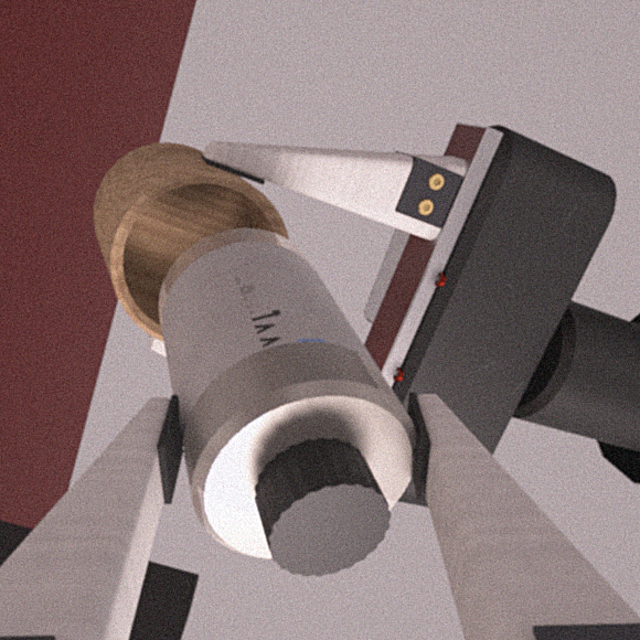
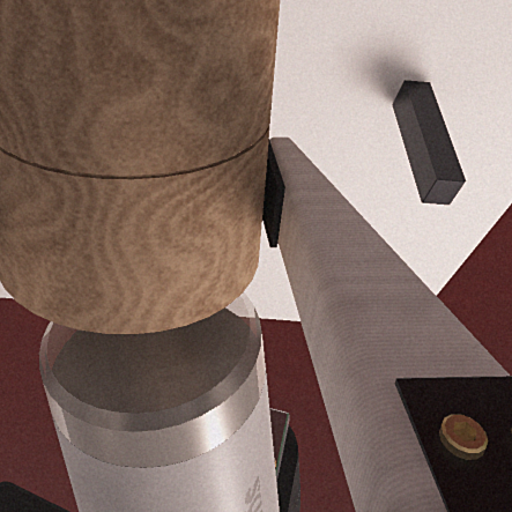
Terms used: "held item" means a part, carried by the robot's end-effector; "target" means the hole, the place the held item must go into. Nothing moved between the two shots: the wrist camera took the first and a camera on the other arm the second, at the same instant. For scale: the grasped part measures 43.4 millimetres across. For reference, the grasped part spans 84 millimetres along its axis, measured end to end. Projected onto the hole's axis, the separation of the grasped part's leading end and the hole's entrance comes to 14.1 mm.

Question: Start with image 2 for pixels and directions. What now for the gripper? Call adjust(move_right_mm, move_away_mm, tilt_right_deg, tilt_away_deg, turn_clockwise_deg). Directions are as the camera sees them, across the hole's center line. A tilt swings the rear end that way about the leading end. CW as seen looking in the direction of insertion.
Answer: adjust(-4.0, 7.9, -9, -2, 0)
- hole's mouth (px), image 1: [205, 264]
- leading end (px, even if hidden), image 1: [239, 300]
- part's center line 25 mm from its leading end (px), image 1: [258, 349]
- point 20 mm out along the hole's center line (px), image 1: [222, 287]
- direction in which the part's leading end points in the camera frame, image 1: [-0.27, -0.53, 0.81]
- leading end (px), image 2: [147, 327]
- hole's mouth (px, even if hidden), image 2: [127, 242]
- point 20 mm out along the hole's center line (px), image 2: [128, 324]
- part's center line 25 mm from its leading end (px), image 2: [164, 419]
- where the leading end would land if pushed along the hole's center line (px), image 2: [148, 267]
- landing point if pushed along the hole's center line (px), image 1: [226, 284]
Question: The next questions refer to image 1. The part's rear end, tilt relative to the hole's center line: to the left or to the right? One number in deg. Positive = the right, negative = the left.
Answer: -5
